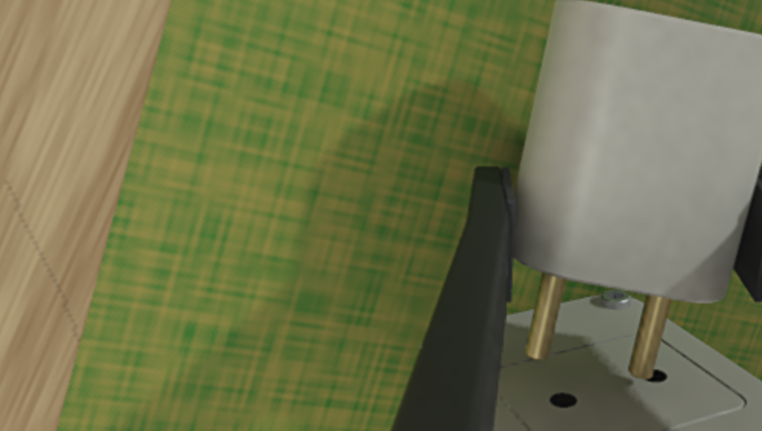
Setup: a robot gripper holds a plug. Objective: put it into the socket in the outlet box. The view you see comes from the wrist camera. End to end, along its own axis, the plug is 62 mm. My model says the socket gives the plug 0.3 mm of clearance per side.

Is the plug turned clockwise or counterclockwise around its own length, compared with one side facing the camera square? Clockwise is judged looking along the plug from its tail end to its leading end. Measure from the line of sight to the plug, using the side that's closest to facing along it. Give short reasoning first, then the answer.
Across its leading end, its midline runs from [524, 354] to [650, 377]
Square to the camera, that would run from [525, 347] to [652, 384]
So it's rolled about 15° counterclockwise
=> counterclockwise
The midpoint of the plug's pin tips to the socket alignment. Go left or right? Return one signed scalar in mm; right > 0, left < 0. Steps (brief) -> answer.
Leading end at [587, 365], socket at [609, 387]
Gap along the axis ≈ 4.3 mm
Pushed straight in, it lands at [587, 387]
Its miss has a component of 21.9 px left
Scale that way ≈ 5.64 px/mm
Offset = 21.9 / 5.64 = 3.9 mm
=> 3.9
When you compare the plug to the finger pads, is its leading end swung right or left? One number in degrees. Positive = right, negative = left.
-11
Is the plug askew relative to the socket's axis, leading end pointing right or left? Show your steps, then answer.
Leading end at [587, 365]
50 mm back along its center line: [652, 92]
If it were straight, that would be at [588, 91]
The difference has a component of 65.4 px right
At about 6.15 px/mm, that's 65.4 / 6.15 = 10.6 mm
Its tail end leans asin(10.6 / 50) = 12° that way, so its leading end points left
=> left
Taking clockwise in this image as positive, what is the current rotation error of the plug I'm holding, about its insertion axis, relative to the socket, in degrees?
+22°
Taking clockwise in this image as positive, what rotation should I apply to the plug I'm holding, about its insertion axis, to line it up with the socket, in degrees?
-22°
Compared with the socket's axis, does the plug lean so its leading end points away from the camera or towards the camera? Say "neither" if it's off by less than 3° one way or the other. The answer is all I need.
towards
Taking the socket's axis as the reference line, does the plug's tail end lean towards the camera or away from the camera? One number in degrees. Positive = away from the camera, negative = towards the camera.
8
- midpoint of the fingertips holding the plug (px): [620, 214]
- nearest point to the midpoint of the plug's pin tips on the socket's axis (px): [609, 366]
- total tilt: 14°
